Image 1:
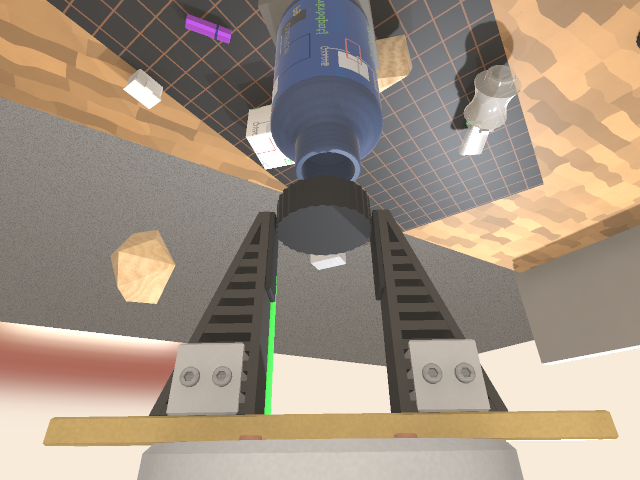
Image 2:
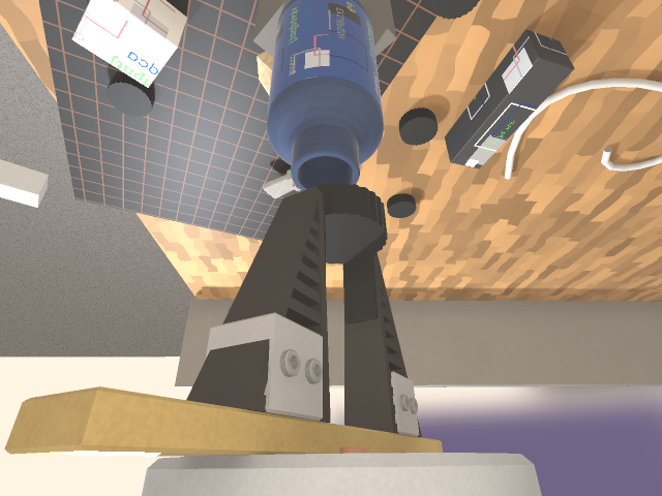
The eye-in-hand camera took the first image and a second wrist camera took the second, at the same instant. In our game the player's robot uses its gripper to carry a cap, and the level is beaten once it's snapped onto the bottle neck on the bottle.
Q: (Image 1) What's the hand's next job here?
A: Shift the cap 2.0 mm to the right and 5.5 mm away from the viewer. Then guide it straight on.
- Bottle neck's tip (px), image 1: [328, 171]
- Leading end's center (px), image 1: [323, 205]
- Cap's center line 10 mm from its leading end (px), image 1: [324, 230]
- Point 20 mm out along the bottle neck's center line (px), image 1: [329, 214]
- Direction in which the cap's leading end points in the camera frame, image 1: [-0.02, -0.86, 0.50]
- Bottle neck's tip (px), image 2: [325, 176]
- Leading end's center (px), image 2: [336, 213]
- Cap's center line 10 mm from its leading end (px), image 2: [337, 238]
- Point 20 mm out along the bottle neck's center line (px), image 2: [325, 220]
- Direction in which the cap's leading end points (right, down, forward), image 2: [-0.02, -0.87, 0.50]
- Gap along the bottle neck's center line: 20.0 mm
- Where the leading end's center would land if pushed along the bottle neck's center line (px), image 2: [335, 167]
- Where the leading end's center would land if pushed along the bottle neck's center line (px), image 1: [322, 161]
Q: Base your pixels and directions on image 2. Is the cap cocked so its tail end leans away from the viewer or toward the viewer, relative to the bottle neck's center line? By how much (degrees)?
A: 0°
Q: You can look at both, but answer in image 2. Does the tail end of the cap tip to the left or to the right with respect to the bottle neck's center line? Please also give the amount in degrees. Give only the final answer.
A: 0°
